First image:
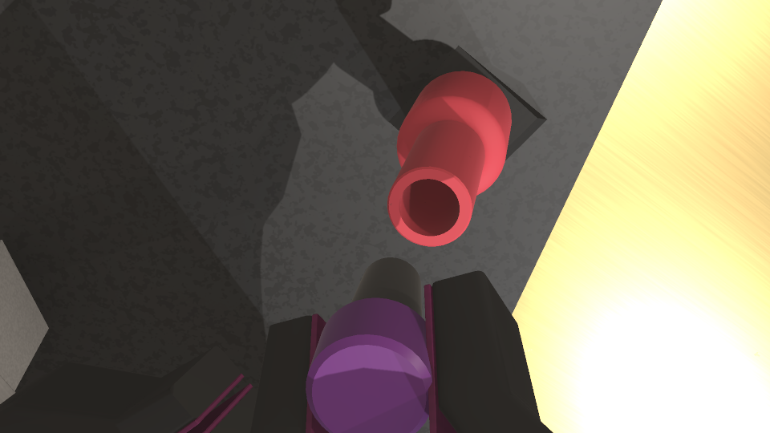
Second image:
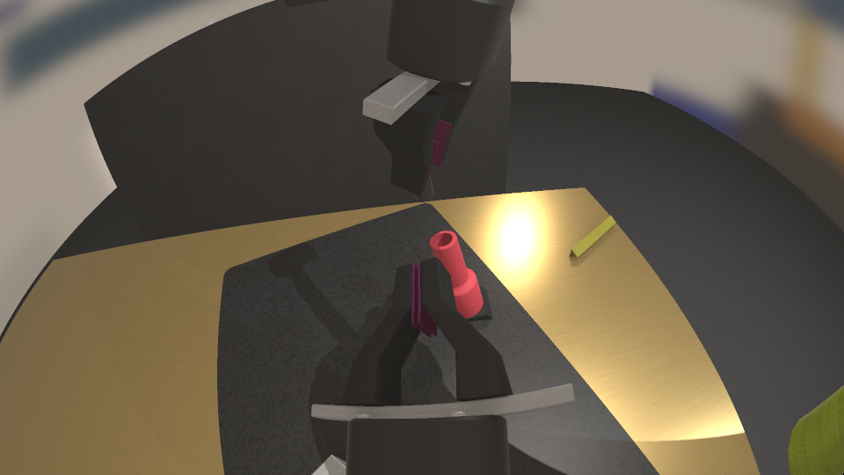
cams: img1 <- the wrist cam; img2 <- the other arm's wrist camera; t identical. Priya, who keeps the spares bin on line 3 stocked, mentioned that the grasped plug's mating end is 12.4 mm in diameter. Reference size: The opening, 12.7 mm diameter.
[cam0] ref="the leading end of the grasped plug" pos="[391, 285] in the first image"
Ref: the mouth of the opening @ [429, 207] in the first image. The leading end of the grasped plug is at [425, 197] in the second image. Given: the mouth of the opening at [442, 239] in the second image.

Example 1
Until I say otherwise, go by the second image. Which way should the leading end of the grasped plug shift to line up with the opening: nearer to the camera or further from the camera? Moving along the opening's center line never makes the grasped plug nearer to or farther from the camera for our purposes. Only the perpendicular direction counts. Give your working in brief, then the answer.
The second image: tip at [425, 197], opening at [442, 239]
The first image: tip at [391, 285], opening at [429, 207]
Let g be the gap along the axis, d the offset away from the second image's camera, and s the offset to the right in the second image
s ≈ -0.9 mm
In the second image it looks 25.2 mm out along the axis: 0.78 g + 0.63 d = 25.2
In the first image it looks 14.7 mm out along the axis: 0.38 g - 0.9 d + 0.23 s = 14.7
Solving: g = 34.1 mm, d = -2.2 mm
So: further
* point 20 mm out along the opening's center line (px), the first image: [414, 246]
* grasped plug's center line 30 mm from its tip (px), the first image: [373, 372]
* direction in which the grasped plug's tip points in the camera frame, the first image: [0.09, -0.33, 0.94]
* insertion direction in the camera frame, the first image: [0.18, -0.36, 0.91]
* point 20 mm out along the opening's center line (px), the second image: [433, 214]
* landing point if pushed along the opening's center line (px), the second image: [442, 242]
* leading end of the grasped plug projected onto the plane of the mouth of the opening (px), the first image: [419, 213]
